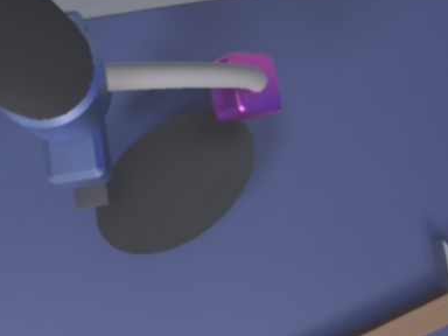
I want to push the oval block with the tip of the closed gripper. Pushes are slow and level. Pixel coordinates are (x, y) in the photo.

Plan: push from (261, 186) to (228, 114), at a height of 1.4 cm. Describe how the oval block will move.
It slides, and turns counterclockwise by about 20° (seen from above).
